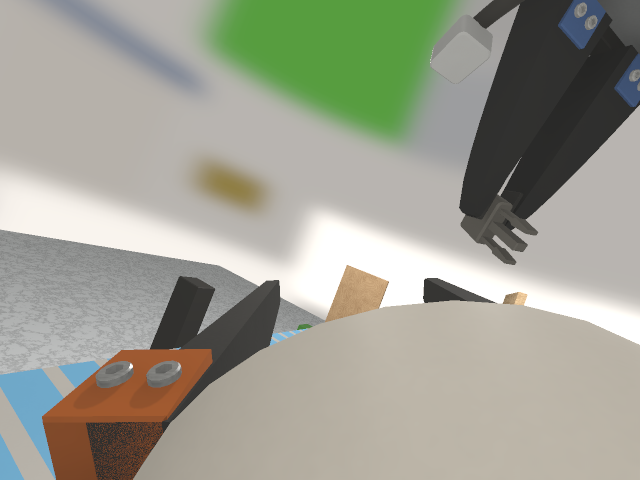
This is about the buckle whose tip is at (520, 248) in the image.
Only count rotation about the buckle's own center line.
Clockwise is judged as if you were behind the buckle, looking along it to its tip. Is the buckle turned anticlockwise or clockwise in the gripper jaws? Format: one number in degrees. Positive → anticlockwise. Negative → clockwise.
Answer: -17
